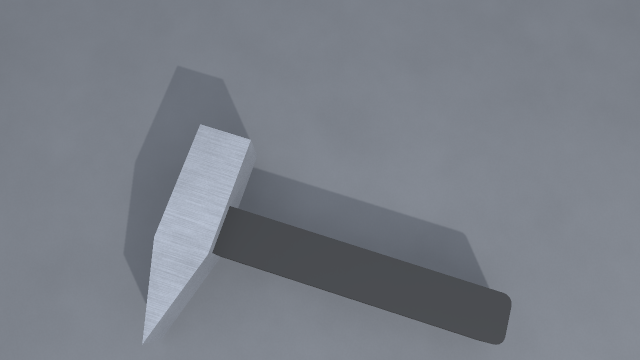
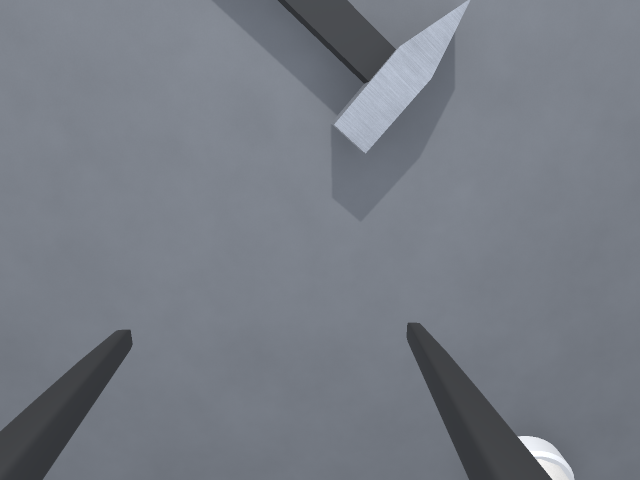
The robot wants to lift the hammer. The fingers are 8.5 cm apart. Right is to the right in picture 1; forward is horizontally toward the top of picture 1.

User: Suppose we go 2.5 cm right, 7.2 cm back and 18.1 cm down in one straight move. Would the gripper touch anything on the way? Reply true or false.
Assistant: true
